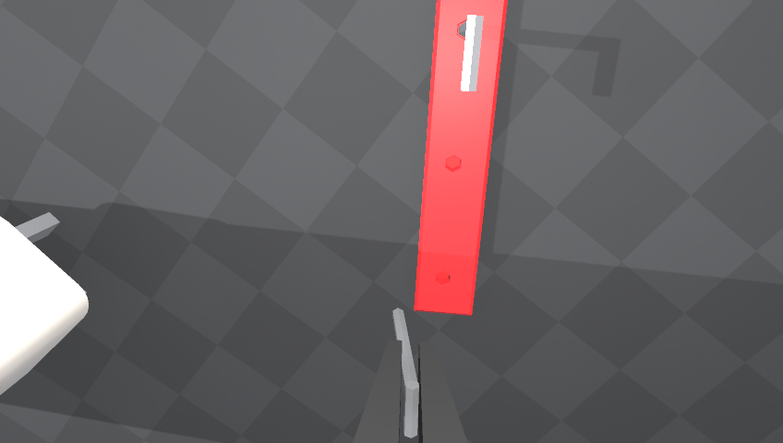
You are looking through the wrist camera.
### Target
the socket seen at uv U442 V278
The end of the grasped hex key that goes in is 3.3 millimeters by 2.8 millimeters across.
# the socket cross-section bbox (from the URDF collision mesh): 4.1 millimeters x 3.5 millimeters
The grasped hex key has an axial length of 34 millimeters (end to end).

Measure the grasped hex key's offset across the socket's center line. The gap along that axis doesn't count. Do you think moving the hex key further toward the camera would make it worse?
No
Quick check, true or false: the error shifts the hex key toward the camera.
False
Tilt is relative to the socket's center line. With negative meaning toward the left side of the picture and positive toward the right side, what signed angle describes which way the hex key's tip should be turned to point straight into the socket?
+9°
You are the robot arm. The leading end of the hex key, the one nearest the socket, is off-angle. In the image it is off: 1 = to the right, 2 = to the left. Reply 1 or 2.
2
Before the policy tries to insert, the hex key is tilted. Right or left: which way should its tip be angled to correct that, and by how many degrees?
Right, 9 degrees
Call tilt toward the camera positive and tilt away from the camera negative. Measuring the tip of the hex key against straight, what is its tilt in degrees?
+2°
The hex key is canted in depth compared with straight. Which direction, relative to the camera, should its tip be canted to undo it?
Away from the camera
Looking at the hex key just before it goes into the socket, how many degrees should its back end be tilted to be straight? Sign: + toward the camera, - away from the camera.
+2°
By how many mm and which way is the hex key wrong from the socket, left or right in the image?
11.6 mm left
